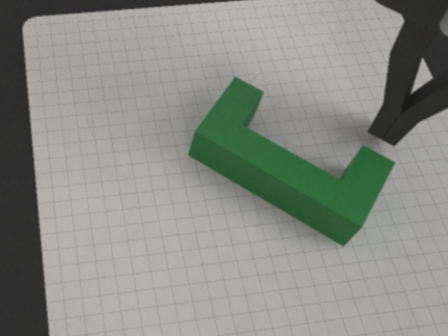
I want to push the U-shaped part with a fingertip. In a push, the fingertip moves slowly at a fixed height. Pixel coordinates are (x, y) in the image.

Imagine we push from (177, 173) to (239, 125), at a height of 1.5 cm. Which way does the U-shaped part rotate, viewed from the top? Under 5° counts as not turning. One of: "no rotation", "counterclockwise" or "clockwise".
clockwise
